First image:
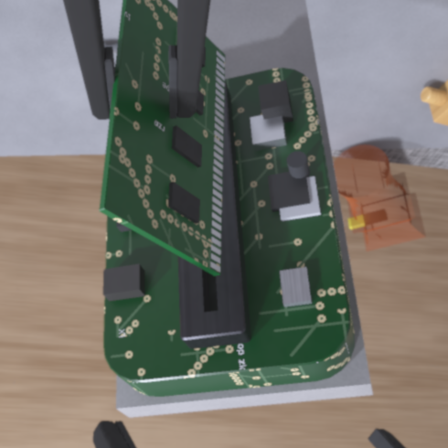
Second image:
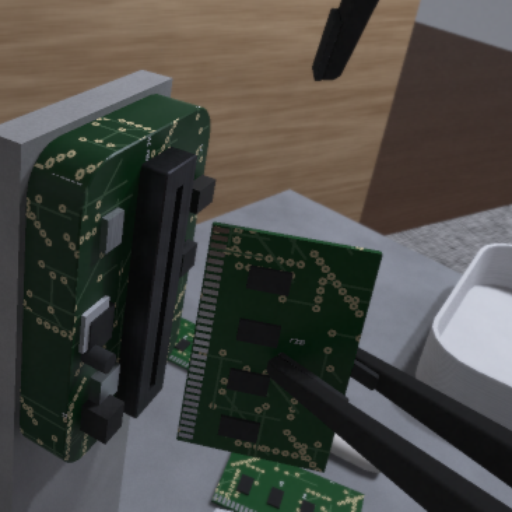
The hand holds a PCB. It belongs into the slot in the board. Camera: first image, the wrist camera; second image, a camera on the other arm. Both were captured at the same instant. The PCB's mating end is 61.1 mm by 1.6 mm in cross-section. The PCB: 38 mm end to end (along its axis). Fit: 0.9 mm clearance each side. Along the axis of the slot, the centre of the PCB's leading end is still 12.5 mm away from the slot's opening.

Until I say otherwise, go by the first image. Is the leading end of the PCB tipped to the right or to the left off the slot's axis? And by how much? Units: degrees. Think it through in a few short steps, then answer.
Leading end at (220, 156)
30 mm back along its center line: (140, 94)
If it were straight, that would be at (186, 77)
The difference has a component of 49.2 px to the left
At about 4.85 px/mm, that's 49.2 / 4.85 = 10.1 mm
Its rear end leans asin(10.1 / 30) = 20° that way, so its leading end points to the right
Answer: Right, 20 degrees

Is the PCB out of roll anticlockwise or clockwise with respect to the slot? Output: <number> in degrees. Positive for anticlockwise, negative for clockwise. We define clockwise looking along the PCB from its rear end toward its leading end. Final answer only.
-5

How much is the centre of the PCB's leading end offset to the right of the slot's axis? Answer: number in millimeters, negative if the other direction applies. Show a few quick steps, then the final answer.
Leading end at (220, 156), slot at (204, 196)
Gap along the axis ≈ 12.5 mm
Pushed straight in, it lands at (232, 183)
Its miss has a component of 30.6 px to the right
Scale that way ≈ 3.93 px/mm
Offset = 30.6 / 3.93 = 7.8 mm
Answer: 7.8

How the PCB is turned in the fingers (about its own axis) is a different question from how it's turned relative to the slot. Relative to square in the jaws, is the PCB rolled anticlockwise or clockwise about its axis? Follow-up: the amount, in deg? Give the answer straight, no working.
Clockwise, 5 degrees

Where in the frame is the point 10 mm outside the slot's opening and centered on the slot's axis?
(194, 176)

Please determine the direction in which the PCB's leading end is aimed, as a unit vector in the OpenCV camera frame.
[0.63, 0.38, 0.68]

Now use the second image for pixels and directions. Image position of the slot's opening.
(165, 295)

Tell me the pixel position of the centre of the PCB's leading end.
(193, 337)

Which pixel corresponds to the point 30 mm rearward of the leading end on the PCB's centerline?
(318, 362)

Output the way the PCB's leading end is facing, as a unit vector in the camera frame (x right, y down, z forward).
[-0.98, -0.17, 0.14]

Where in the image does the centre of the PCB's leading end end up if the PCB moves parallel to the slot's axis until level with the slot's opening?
(149, 316)

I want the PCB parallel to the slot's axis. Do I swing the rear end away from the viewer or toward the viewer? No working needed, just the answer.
Toward

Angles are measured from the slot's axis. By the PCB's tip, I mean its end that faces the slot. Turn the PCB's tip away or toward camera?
away

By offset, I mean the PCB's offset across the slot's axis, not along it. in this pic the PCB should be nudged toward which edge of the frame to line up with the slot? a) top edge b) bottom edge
a
